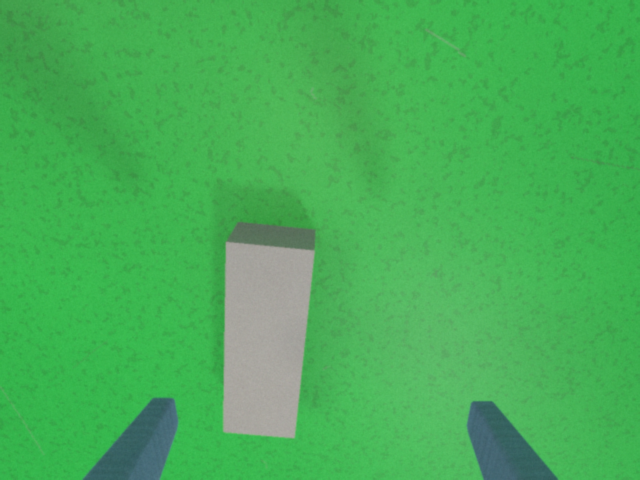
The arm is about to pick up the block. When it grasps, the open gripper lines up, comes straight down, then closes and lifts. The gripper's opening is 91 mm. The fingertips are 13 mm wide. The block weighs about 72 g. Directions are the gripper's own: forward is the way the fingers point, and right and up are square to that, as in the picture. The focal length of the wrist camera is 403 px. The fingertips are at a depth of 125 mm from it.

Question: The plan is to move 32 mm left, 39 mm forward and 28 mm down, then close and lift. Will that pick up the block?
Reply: No
